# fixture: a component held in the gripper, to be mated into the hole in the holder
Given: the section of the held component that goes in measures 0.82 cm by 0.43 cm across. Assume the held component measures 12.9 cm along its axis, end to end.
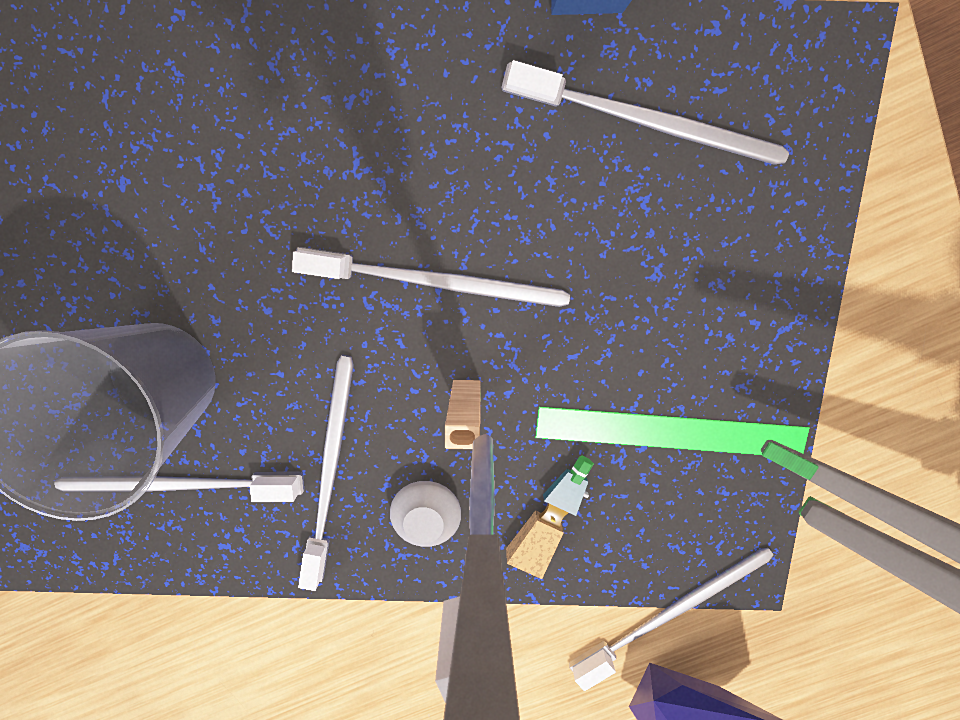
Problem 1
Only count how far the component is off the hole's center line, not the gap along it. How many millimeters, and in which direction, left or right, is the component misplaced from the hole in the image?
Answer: 8.2 mm, right
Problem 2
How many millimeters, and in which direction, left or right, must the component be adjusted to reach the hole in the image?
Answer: 8.2 mm, left
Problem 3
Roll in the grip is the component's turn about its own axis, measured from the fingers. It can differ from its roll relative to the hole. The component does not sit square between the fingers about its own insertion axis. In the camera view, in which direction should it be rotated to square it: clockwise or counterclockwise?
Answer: Clockwise
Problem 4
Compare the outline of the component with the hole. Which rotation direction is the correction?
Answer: Clockwise
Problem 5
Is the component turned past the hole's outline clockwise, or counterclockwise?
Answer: counterclockwise
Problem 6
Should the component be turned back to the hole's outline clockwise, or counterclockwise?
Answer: clockwise
